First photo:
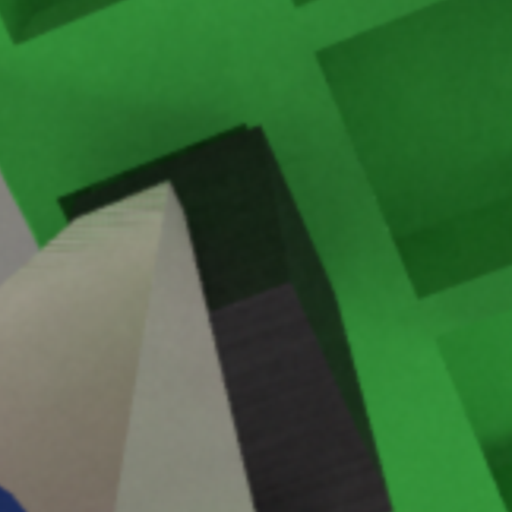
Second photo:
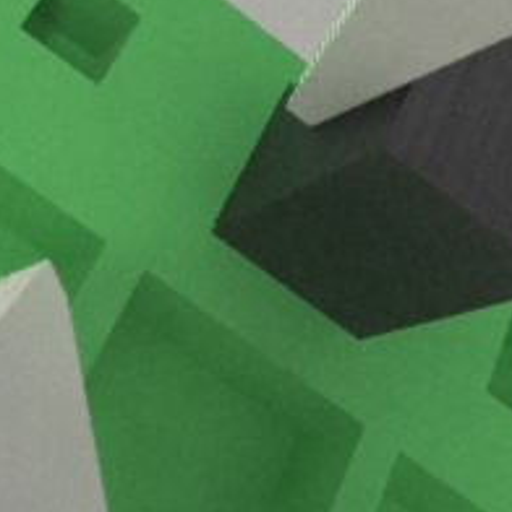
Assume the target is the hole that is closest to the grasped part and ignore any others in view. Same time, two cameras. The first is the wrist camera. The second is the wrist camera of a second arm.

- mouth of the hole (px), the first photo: (190, 248)
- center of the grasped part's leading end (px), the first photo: (206, 246)
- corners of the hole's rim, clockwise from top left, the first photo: (56, 198), (245, 122), (322, 296), (139, 365)
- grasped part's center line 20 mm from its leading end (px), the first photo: (208, 311)
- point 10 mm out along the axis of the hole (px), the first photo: (190, 278)
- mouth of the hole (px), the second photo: (325, 203)
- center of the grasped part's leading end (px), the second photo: (321, 212)
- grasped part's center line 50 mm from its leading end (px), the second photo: (511, 127)
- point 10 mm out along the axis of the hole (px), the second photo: (357, 189)
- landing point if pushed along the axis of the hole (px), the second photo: (318, 214)
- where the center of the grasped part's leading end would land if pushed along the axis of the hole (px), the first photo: (206, 244)
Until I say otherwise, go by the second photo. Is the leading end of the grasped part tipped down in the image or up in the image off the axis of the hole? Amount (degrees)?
0 deg
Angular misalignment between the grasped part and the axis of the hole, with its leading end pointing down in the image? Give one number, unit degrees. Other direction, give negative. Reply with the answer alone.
0
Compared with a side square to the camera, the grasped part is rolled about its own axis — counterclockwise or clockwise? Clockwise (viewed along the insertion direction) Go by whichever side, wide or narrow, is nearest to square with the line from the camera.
counterclockwise
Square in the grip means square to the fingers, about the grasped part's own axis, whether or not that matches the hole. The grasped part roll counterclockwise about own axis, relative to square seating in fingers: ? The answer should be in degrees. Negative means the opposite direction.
0
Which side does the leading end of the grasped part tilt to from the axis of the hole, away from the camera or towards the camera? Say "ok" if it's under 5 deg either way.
ok
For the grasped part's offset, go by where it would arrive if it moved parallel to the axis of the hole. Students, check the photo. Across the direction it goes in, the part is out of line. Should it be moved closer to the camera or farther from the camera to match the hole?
Farther
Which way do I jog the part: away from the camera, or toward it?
away
